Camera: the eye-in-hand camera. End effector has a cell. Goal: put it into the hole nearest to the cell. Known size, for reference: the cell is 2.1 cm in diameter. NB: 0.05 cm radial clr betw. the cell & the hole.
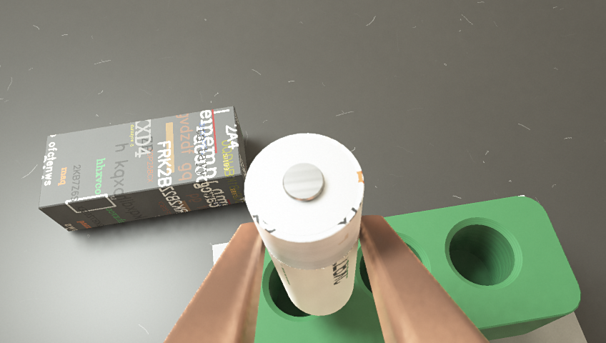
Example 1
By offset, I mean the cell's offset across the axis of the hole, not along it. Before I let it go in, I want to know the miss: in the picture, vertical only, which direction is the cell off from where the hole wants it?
Down
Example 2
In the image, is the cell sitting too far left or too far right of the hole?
Right
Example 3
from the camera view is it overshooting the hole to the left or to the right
to the right
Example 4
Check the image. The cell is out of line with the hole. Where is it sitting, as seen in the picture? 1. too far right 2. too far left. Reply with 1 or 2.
1
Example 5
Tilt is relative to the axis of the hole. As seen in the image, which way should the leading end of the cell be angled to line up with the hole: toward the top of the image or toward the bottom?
bottom
